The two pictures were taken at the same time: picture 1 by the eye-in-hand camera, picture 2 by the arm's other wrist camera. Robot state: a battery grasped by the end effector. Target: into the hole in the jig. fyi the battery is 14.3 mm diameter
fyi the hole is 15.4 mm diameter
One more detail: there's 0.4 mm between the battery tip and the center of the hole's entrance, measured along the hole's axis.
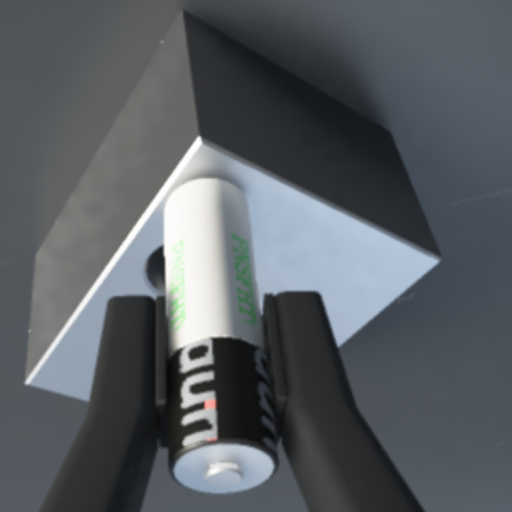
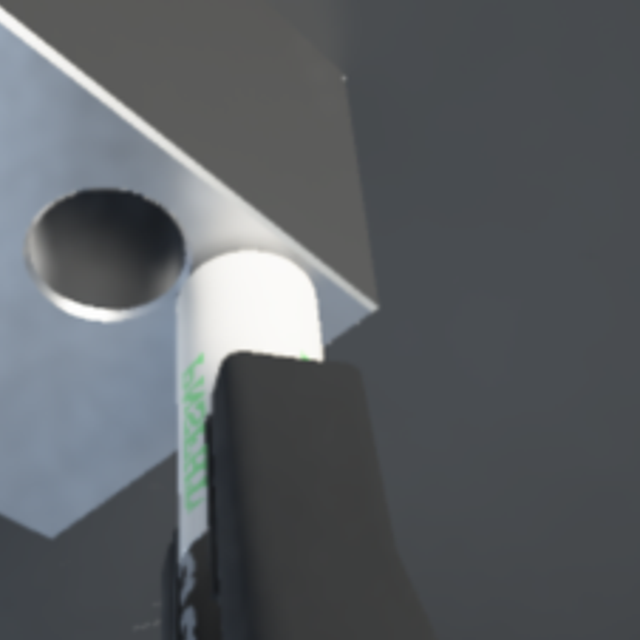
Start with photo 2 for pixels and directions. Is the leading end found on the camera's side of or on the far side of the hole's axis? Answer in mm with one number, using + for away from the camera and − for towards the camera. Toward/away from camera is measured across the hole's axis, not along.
6
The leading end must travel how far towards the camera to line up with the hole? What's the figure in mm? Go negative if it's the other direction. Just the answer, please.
6
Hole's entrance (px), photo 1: (187, 271)
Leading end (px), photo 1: (206, 210)
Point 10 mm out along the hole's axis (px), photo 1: (191, 311)
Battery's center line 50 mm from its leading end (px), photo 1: (223, 470)
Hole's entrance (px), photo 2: (108, 257)
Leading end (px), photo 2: (245, 305)
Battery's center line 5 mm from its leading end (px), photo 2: (247, 339)
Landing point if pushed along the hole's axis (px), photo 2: (245, 302)
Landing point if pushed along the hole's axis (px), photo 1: (206, 209)
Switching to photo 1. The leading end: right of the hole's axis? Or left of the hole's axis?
Right
